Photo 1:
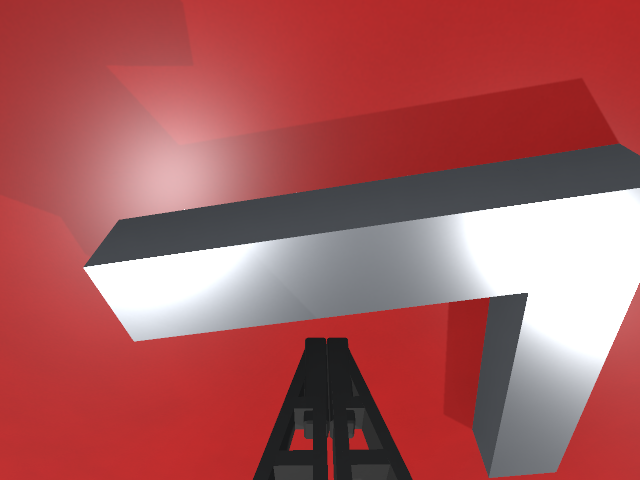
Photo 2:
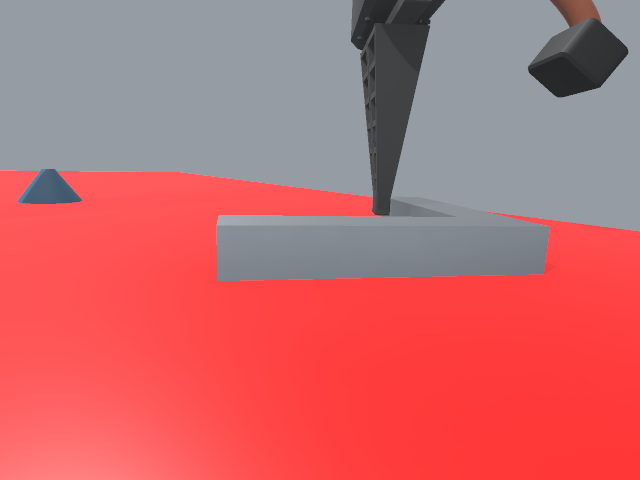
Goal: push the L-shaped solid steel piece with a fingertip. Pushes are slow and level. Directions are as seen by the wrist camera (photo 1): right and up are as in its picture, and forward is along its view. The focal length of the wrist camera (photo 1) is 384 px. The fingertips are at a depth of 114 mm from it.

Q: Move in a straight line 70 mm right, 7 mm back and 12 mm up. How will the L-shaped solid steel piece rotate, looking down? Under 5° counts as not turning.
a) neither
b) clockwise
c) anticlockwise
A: a
